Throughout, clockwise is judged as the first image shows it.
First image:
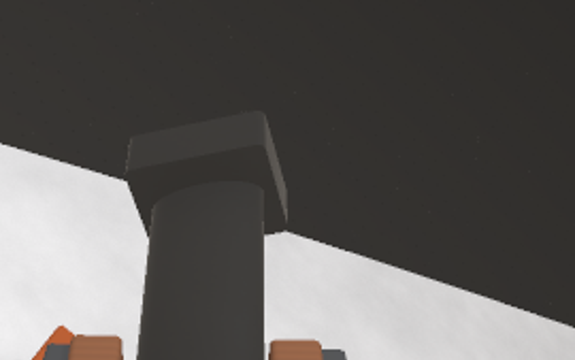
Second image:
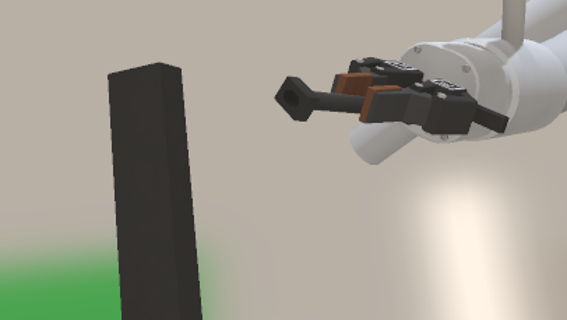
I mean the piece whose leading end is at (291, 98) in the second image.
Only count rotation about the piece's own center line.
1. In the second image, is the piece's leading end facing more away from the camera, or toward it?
toward

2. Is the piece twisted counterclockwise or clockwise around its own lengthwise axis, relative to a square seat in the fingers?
counterclockwise
